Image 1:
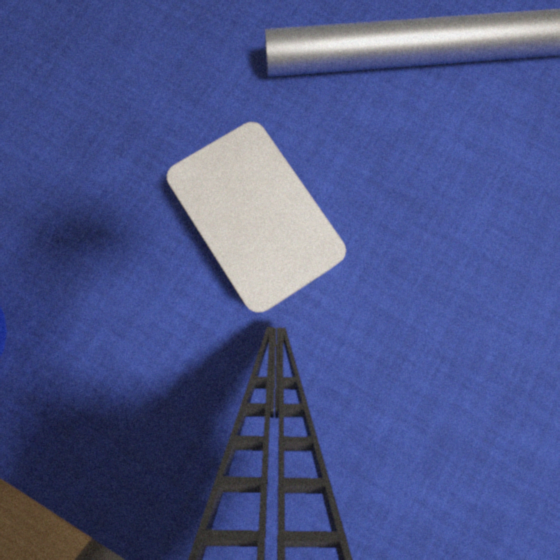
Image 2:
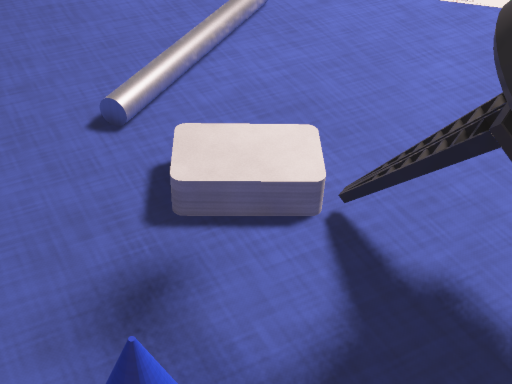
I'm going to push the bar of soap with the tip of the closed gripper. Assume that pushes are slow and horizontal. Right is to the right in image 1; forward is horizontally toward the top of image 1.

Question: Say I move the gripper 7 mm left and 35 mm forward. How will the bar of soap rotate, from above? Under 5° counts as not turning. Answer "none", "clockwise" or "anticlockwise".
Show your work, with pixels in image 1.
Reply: The push goes from (276, 331) to (262, 259).
In image 1, it goes mostly up.
The center of mass is at (257, 221).
The push's line passes through the center of mass.
Pushing up, through the center of mass, slides it with almost no turn.
Answer: none
